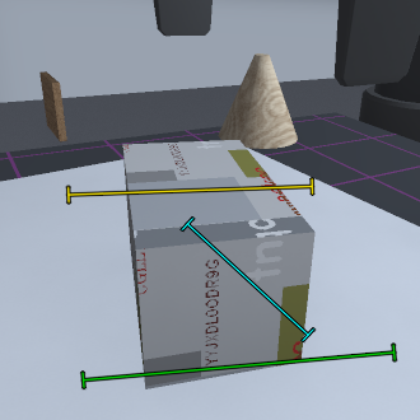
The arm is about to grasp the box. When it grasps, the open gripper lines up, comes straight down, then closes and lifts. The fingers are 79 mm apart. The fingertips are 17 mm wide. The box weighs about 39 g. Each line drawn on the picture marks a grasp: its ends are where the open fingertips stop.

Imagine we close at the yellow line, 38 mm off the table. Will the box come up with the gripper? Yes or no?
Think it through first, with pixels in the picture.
Open fingertips: (68, 194) and (312, 186)
Way in: clear.
The fingers overlap it by 5 mm from their tips.
Width at the pads: 45 mm
Once gripped, the pads press on it about 5° from head-on.
Weight: about 39 g
Center of mass: (201, 240), 4 mm horizontally from the middle of where it's gripped
The pads can hold that.
Answer: Yes
